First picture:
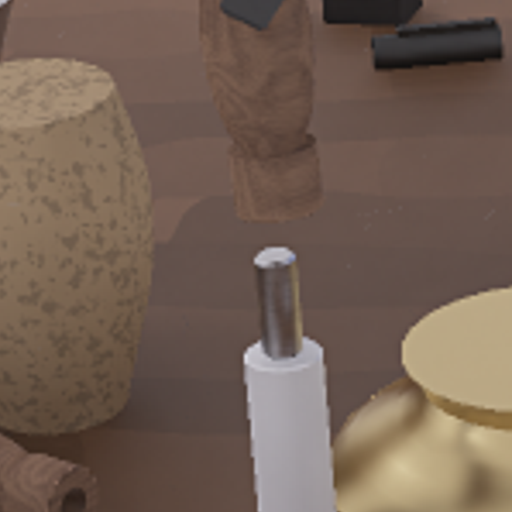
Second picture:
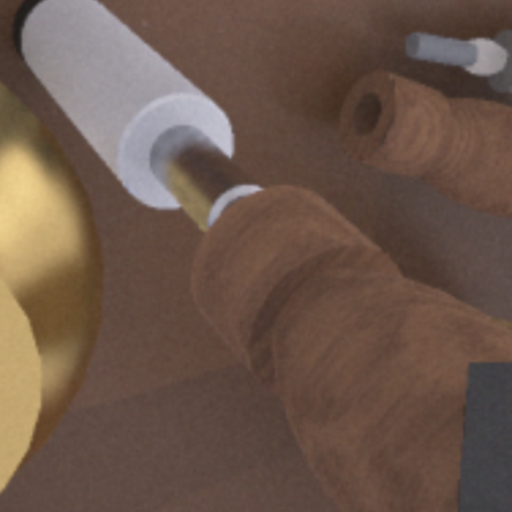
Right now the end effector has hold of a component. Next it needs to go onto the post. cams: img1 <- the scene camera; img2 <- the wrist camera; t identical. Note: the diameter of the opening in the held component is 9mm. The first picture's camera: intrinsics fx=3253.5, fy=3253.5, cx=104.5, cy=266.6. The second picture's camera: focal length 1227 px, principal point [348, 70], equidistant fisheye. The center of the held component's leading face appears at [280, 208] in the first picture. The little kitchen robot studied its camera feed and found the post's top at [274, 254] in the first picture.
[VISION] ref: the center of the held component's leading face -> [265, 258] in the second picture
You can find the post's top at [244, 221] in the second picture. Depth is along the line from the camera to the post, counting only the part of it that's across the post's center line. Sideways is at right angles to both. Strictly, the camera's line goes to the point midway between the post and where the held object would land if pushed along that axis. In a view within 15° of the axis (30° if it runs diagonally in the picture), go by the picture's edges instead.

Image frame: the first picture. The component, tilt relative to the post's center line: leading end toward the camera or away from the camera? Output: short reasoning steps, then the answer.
If it were straight, the component would be seen about 66° from end-on
It's seen about 72° from end-on
Its rear end leans 72 - 66 = 6° away from the camera, so its leading end points toward the camera
Answer: toward
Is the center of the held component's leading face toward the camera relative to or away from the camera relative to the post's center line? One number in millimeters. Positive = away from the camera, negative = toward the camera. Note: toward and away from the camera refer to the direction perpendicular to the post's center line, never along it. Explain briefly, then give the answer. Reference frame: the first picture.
The first picture: leading end at [280, 208], post at [274, 254]
The second picture: leading end at [265, 258], post at [244, 221]
Let g be the gap along the axis, d the offset away from the first picture's camera, and s the offset to the right in the first picture
s ≈ 2.0 mm
In the first picture it looks 9.3 mm out along the axis: 0.91 g + 0.41 d = 9.3
In the second picture it looks 4.5 mm out along the axis: 0.56 g + 0.75 d - 0.35 s = 4.5
Solving: g = 10.7 mm, d = -1.1 mm
Answer: -1.1
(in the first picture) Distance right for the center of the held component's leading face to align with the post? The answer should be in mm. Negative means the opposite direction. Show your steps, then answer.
Leading end at [280, 208], post at [274, 254]
Gap along the axis ≈ 10.8 mm
Pushed straight on, it lands at [284, 256]
Its miss has a component of 9.7 px right
Scale that way ≈ 4.8 px/mm
Offset = 9.7 / 4.8 = 2.0 mm
Answer: -2.0
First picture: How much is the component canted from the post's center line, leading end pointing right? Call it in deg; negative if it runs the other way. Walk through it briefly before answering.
Leading end at [280, 208]
30 mm back along its center line: [261, 70]
If it were straight, that would be at [268, 74]
The difference has a component of 7.0 px left
At about 4.92 px/mm, that's 7.0 / 4.92 = 1.4 mm
Its rear end leans asin(1.4 / 30) = 3° that way, so its leading end points right
Answer: 3
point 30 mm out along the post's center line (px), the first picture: [262, 121]
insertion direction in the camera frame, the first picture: [0.10, 0.91, 0.41]
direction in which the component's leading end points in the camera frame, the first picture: [0.15, 0.94, 0.32]
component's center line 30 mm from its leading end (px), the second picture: [418, 413]
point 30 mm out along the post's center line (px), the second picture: [365, 342]
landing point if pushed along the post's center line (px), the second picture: [227, 219]
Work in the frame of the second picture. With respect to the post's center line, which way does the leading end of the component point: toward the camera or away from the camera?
toward
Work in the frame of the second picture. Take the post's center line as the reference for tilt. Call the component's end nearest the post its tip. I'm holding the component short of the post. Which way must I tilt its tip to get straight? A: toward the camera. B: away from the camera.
B
